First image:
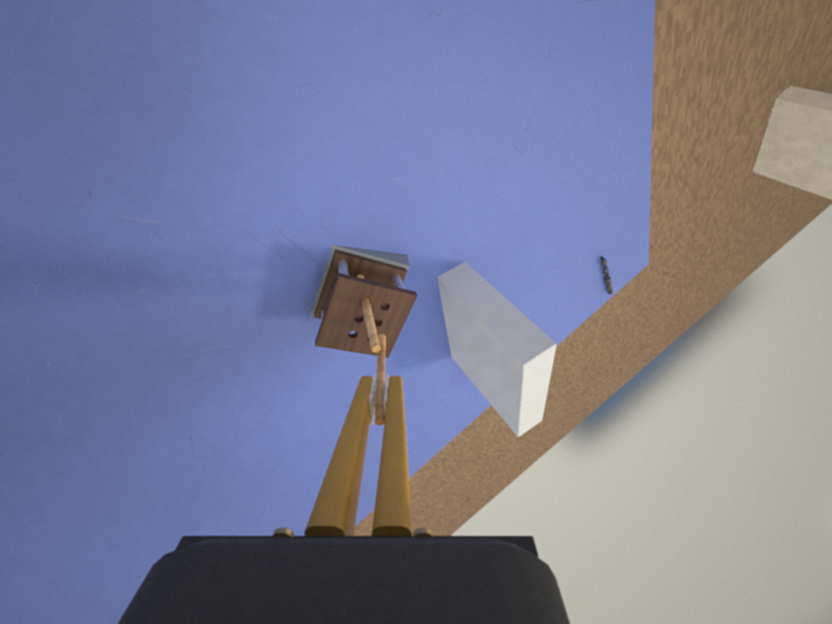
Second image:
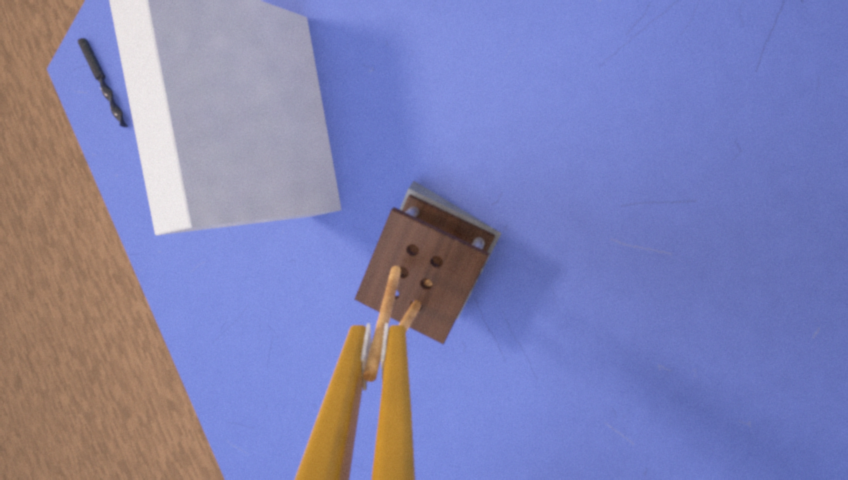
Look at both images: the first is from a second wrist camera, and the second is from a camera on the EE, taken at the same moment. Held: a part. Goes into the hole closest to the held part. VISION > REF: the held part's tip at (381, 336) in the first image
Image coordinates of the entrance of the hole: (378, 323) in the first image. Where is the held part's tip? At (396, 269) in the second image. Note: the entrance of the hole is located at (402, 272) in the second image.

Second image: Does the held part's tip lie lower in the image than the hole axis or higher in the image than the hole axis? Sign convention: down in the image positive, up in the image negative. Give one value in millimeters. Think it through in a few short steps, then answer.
Tip at (396, 269), hole at (402, 272)
Gap along the axis ≈ 7.4 mm
Pushed straight in, it lands at (400, 264)
Its miss has a component of 8.5 px up in the image
Scale that way ≈ 2.19 px/mm
Offset = 8.5 / 2.19 = 3.9 mm
Final answer: -3.9

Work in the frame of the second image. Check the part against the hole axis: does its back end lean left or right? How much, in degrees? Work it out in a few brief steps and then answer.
Tip at (396, 269)
50 mm back along its center line: (378, 342)
If it were straight, that would be at (353, 321)
The difference has a component of 22.9 px right
At about 2.94 px/mm, that's 22.9 / 2.94 = 7.8 mm
Its back end leans asin(7.8 / 50) = 9° that way, so its tip points left
Final answer: right, 9 deg

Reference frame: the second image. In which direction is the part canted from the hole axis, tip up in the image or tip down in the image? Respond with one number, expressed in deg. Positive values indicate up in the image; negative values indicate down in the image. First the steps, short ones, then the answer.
Tip at (396, 269)
50 mm back along its center line: (378, 342)
If it were straight, that would be at (353, 321)
The difference has a component of 20.3 px down in the image
At about 2.79 px/mm, that's 20.3 / 2.79 = 7.3 mm
Its back end leans asin(7.3 / 50) = 8° that way, so its tip points up in the image
Final answer: 8
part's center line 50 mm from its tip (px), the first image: (380, 394)
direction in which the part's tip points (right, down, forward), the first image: [-0.07, -0.45, 0.89]
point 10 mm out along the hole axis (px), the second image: (396, 280)
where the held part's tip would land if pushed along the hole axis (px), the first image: (379, 328)
